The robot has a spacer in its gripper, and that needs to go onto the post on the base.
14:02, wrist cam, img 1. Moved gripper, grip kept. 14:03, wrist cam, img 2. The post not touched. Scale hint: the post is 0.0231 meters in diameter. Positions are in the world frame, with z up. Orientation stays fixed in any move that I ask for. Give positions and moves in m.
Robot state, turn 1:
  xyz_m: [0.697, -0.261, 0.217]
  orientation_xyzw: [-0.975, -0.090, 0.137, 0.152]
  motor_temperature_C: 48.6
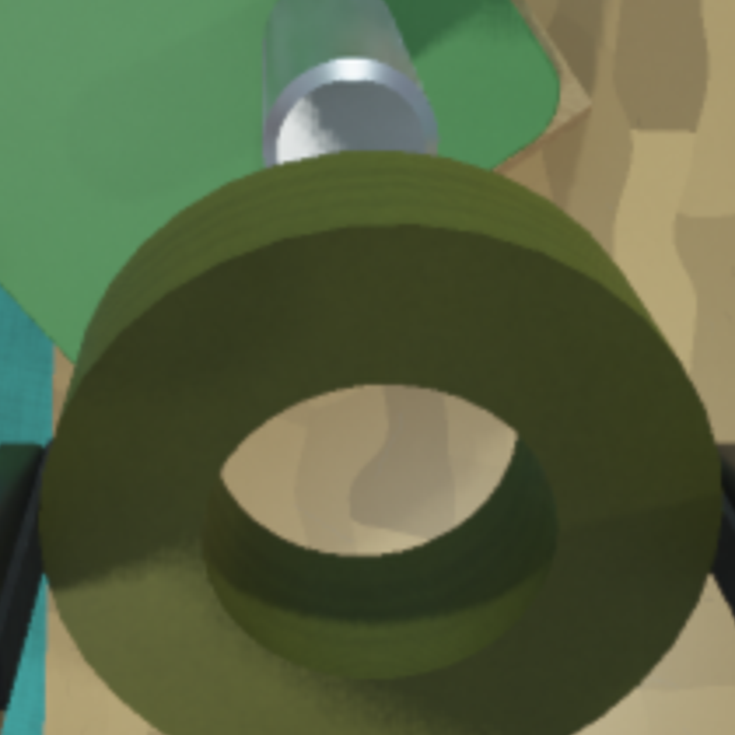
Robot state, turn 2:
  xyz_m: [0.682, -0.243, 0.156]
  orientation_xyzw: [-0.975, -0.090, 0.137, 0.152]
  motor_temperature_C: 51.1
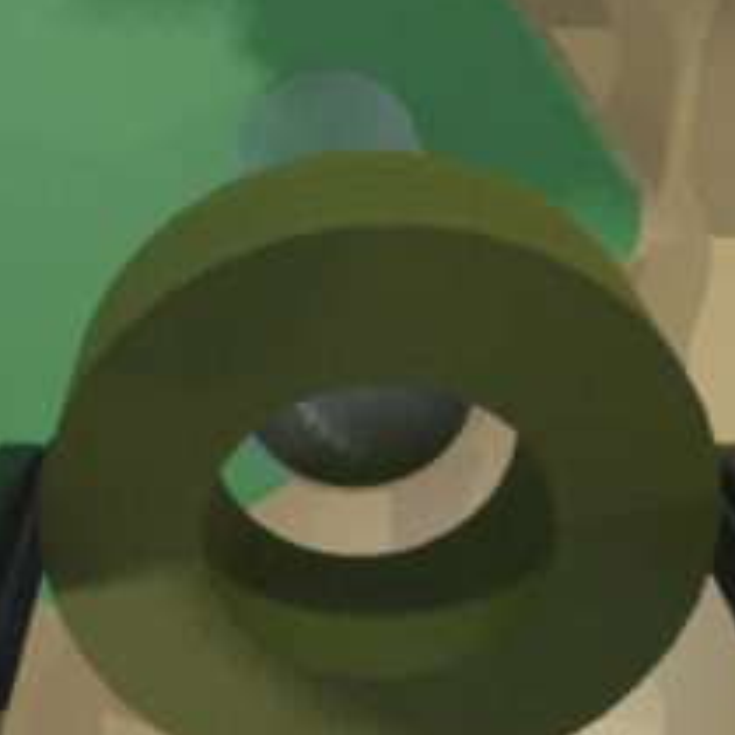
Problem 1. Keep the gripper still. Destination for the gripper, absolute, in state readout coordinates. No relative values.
[0.682, -0.243, 0.156]
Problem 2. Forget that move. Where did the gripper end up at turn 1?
[0.697, -0.261, 0.217]
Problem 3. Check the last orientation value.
[-0.975, -0.090, 0.137, 0.152]
